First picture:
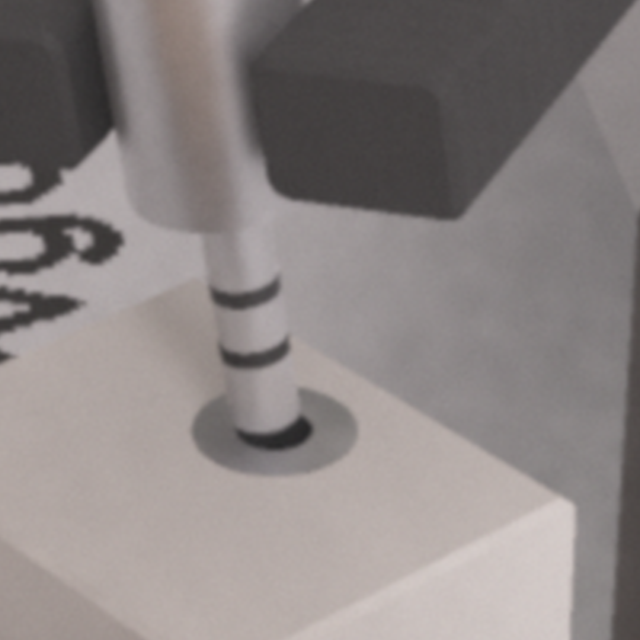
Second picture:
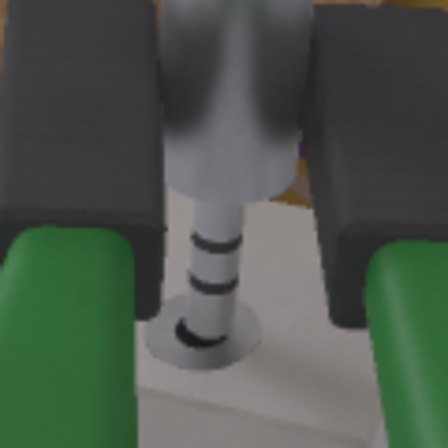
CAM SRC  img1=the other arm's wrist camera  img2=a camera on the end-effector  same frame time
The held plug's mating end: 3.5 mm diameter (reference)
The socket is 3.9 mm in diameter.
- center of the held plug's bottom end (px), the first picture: (266, 421)
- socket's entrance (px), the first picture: (274, 430)
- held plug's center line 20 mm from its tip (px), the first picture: (209, 71)
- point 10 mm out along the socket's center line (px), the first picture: (274, 258)
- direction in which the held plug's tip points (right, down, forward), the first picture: [0.17, 0.86, 0.48]
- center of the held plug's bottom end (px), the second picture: (208, 328)
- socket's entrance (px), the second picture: (201, 330)
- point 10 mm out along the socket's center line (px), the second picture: (194, 219)
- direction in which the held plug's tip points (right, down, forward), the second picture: [-0.04, 0.88, 0.47]
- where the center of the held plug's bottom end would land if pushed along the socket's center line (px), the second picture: (209, 331)
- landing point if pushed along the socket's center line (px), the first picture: (266, 426)
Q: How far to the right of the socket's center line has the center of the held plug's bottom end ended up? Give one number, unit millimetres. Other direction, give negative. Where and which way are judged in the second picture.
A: +0.5
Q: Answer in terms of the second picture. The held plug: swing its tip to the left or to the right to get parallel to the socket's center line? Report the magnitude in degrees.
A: right, 7 degrees
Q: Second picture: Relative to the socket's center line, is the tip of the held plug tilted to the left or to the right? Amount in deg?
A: left, 7 degrees
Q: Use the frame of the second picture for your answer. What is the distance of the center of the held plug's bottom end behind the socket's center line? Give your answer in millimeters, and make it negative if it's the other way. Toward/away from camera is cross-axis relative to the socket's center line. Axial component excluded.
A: -0.1
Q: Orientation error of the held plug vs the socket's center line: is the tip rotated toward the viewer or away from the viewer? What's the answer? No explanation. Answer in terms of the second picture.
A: toward
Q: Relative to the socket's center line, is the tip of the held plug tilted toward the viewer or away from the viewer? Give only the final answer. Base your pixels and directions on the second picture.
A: toward
